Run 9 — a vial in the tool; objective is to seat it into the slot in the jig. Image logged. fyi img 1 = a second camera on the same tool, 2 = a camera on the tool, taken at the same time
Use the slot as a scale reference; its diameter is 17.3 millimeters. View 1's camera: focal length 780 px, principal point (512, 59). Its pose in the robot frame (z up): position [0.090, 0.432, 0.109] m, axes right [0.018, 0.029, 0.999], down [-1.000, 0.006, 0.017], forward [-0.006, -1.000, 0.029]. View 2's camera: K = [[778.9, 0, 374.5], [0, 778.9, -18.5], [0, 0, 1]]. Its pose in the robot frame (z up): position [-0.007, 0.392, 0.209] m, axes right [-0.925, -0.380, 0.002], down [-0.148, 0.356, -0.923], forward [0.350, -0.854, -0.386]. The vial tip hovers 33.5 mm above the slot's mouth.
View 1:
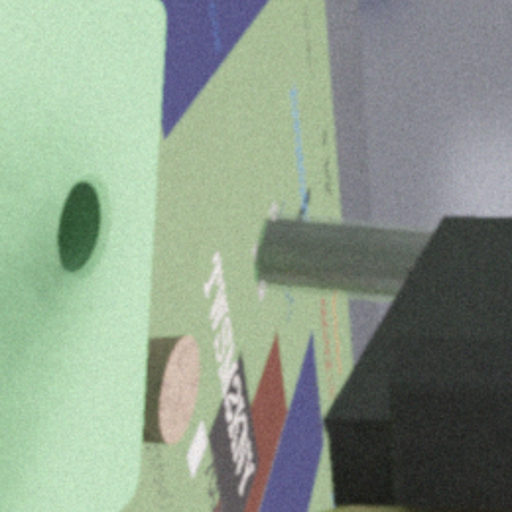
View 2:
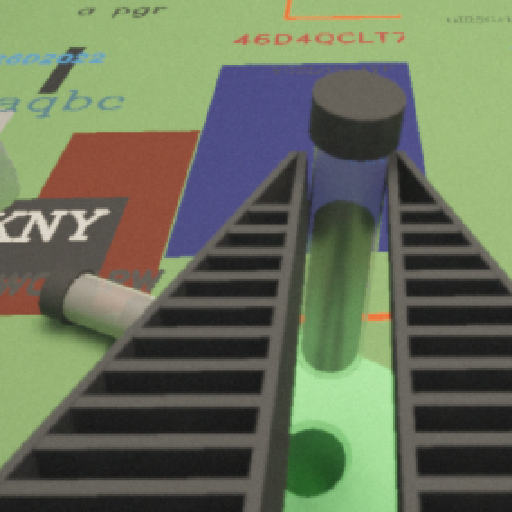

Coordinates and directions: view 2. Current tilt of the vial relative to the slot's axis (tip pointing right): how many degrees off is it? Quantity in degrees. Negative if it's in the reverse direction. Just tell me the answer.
-6
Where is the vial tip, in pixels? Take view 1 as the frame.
(263, 249)
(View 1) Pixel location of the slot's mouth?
(86, 226)
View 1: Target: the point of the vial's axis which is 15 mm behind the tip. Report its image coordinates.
(340, 257)
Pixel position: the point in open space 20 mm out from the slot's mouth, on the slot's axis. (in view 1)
(190, 227)
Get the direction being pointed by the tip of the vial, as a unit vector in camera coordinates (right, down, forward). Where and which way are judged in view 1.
[-0.99, -0.12, -0.07]
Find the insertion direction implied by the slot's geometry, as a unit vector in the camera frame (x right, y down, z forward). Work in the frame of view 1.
[-1.00, -0.02, -0.03]
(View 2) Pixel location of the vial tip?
(328, 353)
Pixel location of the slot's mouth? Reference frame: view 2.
(310, 457)
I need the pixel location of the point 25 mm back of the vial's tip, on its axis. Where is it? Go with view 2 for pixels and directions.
(339, 266)
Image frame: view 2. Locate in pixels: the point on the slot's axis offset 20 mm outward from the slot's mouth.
(307, 397)
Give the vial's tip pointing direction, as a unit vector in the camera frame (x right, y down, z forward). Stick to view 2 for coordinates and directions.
[-0.11, 0.92, 0.38]
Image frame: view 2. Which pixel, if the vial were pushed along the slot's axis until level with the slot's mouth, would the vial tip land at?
(331, 457)
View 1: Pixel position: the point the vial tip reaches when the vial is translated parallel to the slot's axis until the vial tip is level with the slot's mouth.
(91, 247)
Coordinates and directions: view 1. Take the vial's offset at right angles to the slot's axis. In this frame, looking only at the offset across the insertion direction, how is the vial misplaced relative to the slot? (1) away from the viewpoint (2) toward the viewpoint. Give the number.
1
